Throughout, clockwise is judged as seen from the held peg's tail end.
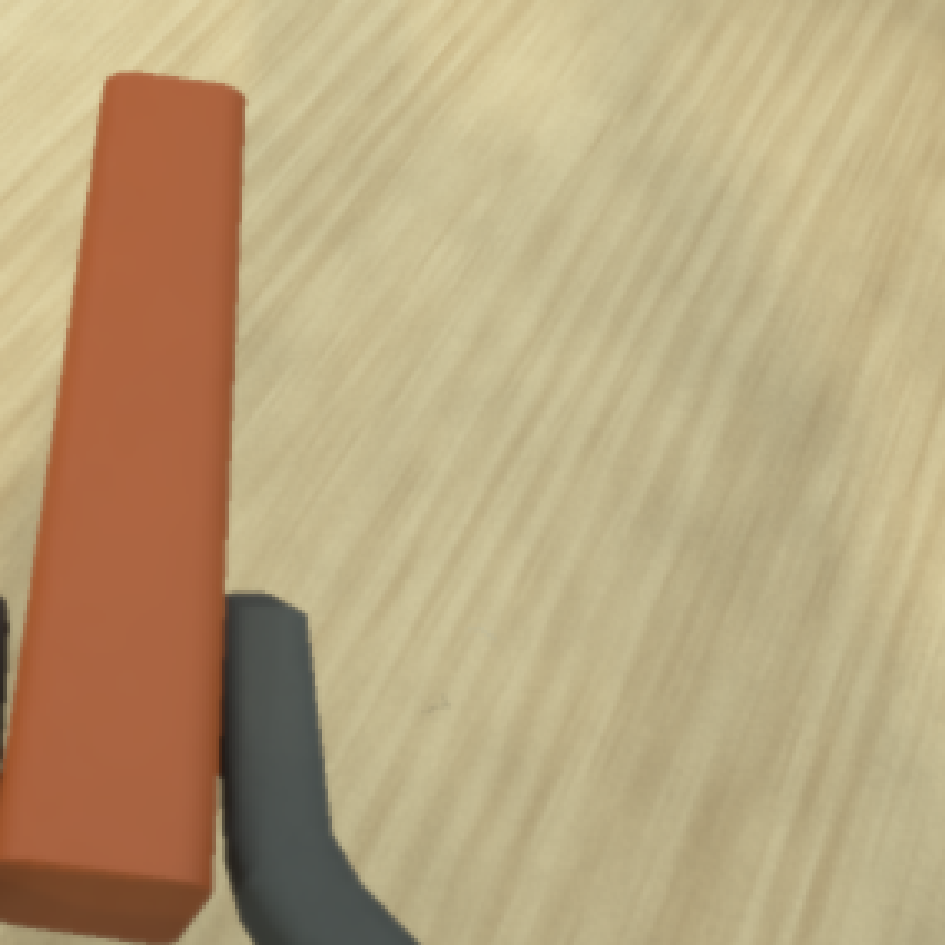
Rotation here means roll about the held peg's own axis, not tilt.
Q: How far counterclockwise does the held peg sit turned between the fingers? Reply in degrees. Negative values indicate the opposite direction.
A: -5
